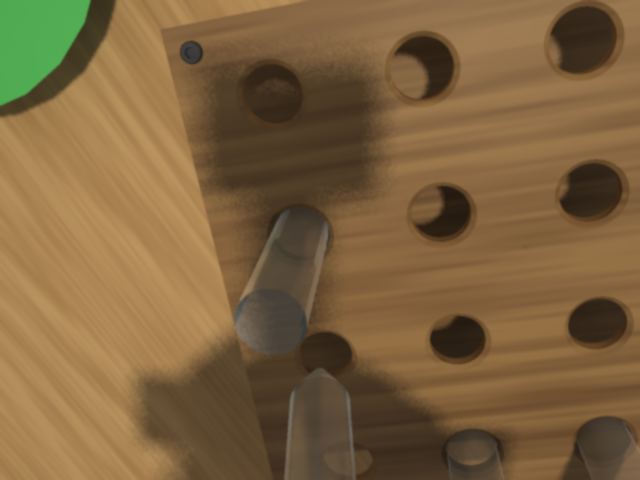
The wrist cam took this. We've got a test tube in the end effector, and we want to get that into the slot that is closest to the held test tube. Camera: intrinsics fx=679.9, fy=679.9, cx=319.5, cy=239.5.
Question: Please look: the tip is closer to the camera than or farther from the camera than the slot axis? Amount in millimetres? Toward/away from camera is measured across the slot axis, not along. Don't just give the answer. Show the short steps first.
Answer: Tip at (319, 374), slot at (325, 357)
Gap along the axis ≈ 11.9 mm
Pushed straight in, it lands at (324, 347)
Its miss has a component of 10.6 px closer to the camera
Scale that way ≈ 3.69 px/mm
Offset = 10.6 / 3.69 = 2.9 mm
=> 2.9 mm closer

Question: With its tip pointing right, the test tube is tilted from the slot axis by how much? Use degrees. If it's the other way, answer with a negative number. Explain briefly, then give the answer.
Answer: Tip at (319, 374)
30 mm back along its center line: (319, 463)
If it were straight, that would be at (304, 463)
The difference has a component of 15.3 px right
At about 5.6 px/mm, that's 15.3 / 5.6 = 2.7 mm
Its tail end leans asin(2.7 / 30) = 5° that way, so its tip points left
=> -5

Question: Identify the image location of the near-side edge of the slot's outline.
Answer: (329, 334)

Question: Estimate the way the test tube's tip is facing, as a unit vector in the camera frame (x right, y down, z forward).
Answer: [0.00, -0.34, 0.94]
